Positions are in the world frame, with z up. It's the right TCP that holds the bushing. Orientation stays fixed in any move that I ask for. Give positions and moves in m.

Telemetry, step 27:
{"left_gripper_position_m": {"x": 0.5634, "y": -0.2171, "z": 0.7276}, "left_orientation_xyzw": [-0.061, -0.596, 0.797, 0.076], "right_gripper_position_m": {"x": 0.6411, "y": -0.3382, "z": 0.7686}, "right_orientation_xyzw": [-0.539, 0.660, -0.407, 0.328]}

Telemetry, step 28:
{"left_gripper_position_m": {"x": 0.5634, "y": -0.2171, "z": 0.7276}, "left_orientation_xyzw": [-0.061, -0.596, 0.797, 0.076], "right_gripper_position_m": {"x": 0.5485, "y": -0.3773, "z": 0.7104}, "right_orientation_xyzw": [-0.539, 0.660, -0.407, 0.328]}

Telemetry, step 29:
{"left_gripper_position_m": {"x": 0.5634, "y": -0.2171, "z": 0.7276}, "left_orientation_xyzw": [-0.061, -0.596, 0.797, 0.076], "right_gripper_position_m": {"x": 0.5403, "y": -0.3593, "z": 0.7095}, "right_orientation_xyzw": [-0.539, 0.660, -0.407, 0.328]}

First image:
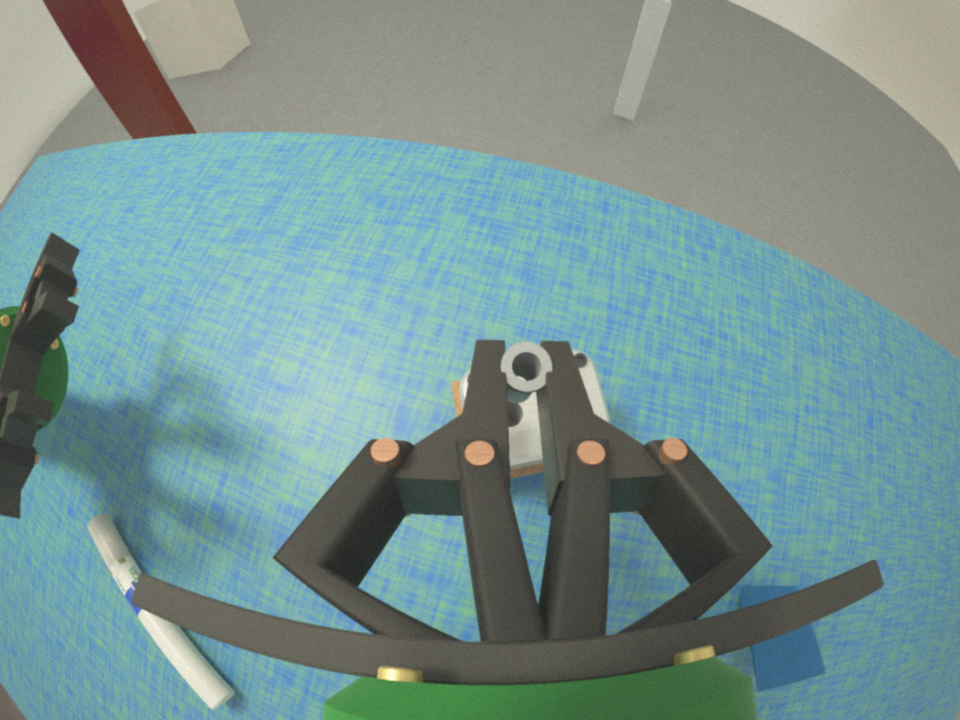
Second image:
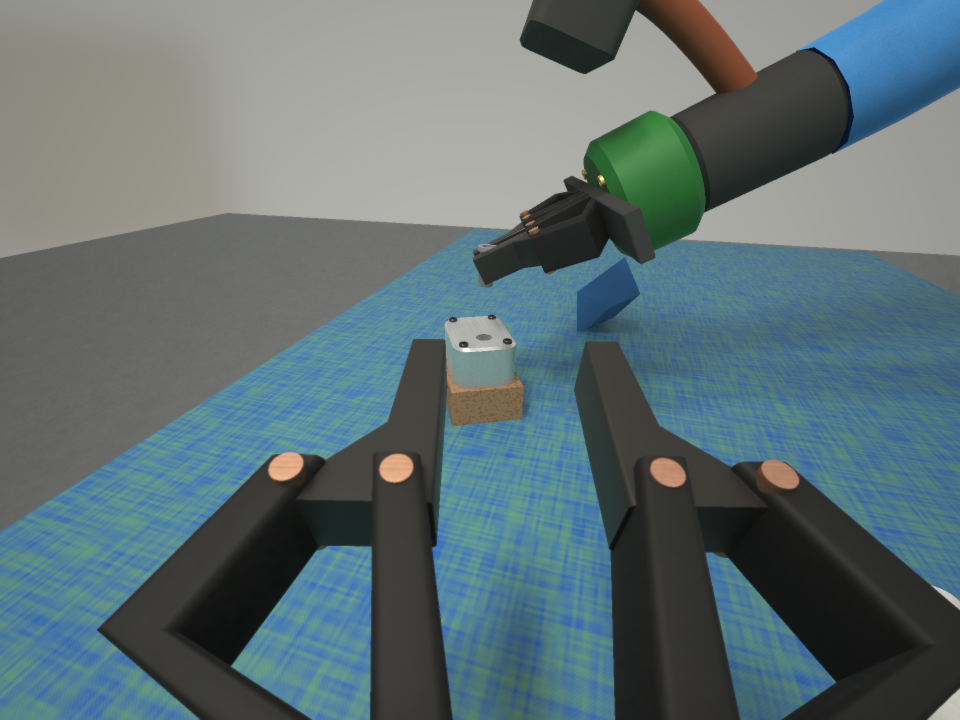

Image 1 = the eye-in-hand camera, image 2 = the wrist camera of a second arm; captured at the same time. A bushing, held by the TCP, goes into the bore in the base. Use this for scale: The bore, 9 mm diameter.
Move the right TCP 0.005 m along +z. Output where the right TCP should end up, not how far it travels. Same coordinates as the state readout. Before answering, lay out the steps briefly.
Now at {"x": 0.5403, "y": -0.3593, "z": 0.7095}
Move by {"x": 0.0000, "y": 0.0000, "z": 0.0050}
x: 0.5403 + 0.0000 = 0.5403
y: -0.3593 + 0.0000 = -0.3593
z: 0.7095 + 0.0050 = 0.7145
Final answer: {"x": 0.5403, "y": -0.3593, "z": 0.7145}
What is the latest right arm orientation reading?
[-0.539, 0.660, -0.407, 0.328]
